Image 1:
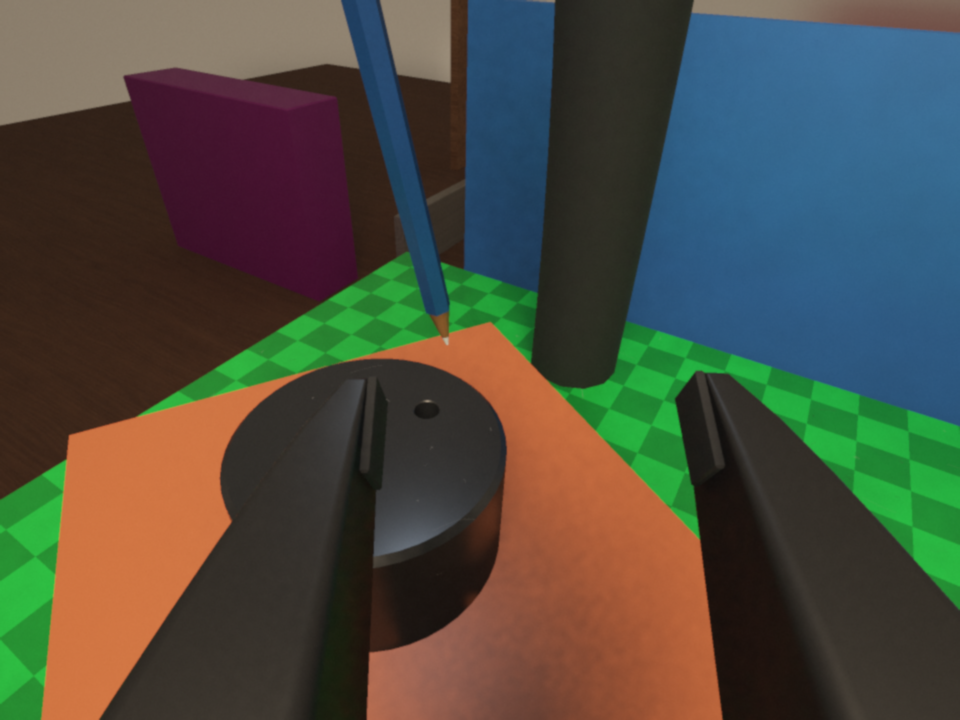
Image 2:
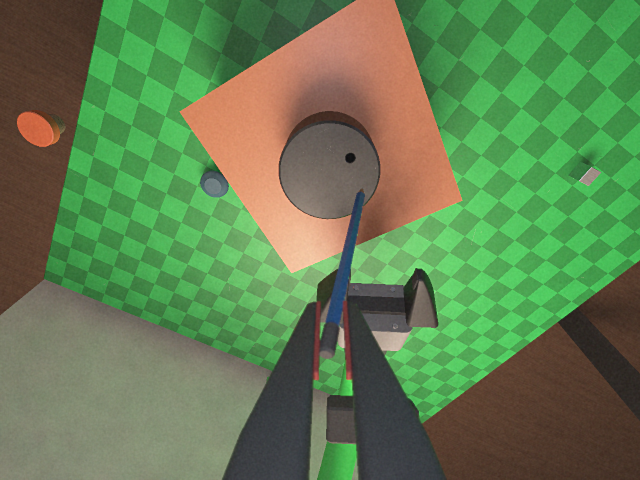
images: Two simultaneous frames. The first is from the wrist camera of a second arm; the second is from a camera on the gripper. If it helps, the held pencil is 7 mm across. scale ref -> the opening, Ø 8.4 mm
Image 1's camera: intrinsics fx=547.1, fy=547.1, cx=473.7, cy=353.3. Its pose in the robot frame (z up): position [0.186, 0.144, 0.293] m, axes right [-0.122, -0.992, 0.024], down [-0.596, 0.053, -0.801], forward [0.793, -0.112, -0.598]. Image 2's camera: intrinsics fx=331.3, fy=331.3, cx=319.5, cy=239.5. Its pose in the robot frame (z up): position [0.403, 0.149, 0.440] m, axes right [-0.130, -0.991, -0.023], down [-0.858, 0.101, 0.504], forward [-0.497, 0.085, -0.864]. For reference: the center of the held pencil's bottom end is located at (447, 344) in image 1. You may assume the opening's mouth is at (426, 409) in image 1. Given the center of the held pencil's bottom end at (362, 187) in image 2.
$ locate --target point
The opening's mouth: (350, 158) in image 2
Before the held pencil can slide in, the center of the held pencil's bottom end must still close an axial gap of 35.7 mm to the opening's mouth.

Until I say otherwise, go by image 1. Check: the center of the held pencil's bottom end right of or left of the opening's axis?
Right

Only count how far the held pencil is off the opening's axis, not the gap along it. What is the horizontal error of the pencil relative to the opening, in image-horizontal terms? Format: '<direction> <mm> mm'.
right 6.6 mm

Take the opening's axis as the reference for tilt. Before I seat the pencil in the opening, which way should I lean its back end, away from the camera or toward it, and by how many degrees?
Away from the camera, by 5 degrees.

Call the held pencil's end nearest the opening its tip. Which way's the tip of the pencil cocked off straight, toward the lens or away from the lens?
Away

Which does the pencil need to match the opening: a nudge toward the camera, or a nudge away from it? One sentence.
It needs a nudge away from the camera.

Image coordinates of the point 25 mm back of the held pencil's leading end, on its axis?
(428, 268)

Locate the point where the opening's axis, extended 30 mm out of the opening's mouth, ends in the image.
(424, 335)

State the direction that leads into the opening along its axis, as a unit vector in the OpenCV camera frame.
[-0.02, 0.80, 0.60]

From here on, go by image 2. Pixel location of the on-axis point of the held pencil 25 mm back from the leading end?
(358, 203)

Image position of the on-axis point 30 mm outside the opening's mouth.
(352, 169)

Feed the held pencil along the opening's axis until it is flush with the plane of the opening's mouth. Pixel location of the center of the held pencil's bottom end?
(358, 172)

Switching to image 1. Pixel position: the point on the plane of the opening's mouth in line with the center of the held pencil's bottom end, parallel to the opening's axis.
(447, 436)

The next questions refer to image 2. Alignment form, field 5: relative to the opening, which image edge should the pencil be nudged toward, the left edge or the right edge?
Left edge

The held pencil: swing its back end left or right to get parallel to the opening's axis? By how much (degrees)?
11° right

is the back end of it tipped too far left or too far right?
left
